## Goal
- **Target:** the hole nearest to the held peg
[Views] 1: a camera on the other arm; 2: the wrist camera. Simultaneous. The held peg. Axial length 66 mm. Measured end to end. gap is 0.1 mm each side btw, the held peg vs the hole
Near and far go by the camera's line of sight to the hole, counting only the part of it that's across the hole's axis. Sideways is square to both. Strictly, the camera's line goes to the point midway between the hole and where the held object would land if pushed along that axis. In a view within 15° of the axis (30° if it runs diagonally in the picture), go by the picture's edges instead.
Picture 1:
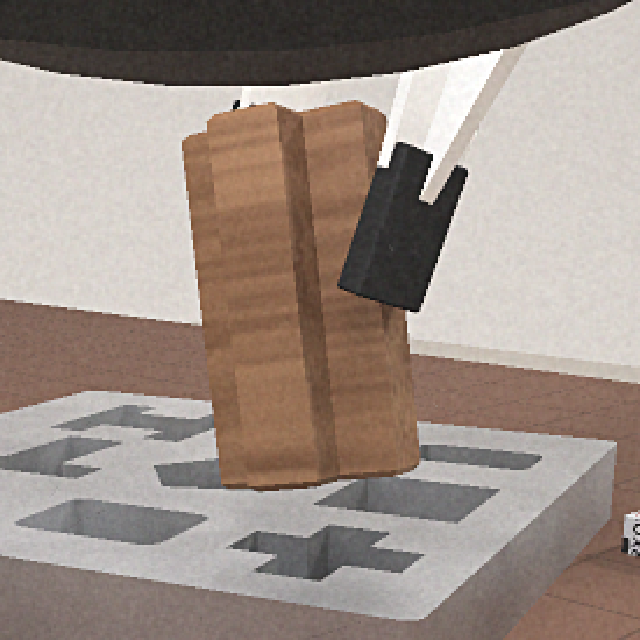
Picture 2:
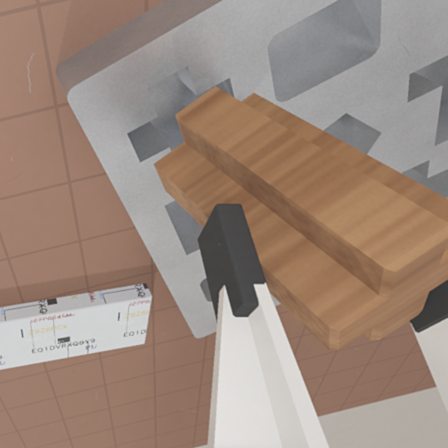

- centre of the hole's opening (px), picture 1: (325, 550)
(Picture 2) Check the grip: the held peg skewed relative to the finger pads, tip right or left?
left
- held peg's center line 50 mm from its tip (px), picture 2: (341, 243)
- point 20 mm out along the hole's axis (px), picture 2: (209, 152)
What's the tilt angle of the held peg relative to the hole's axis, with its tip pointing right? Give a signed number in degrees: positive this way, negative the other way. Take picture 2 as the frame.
-8
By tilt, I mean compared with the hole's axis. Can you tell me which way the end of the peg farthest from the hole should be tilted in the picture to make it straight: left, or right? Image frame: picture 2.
Left
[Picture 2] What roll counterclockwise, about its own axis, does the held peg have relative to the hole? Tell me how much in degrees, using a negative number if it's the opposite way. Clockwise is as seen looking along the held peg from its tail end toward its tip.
1
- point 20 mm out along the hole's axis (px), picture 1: (327, 449)
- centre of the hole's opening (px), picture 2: (182, 122)
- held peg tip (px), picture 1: (321, 480)
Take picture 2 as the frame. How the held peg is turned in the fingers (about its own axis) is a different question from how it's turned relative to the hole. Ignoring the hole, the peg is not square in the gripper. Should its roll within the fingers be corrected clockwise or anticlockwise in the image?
Clockwise
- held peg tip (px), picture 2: (205, 142)
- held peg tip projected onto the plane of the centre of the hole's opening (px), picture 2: (187, 122)
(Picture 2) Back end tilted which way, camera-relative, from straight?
Away from the camera.
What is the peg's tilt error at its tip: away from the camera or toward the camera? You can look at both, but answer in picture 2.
The tip is off by 9° toward the camera.
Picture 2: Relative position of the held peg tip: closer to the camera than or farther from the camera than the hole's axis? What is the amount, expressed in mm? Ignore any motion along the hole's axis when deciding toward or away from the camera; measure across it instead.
farther, 1 mm
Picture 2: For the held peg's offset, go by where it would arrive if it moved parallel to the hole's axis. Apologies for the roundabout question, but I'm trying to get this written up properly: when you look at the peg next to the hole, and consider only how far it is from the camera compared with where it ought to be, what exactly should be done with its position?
Move it closer to the camera
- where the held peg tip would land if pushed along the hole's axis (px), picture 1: (319, 548)
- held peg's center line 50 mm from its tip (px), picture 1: (292, 213)
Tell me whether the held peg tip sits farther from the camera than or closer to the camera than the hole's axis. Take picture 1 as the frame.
farther
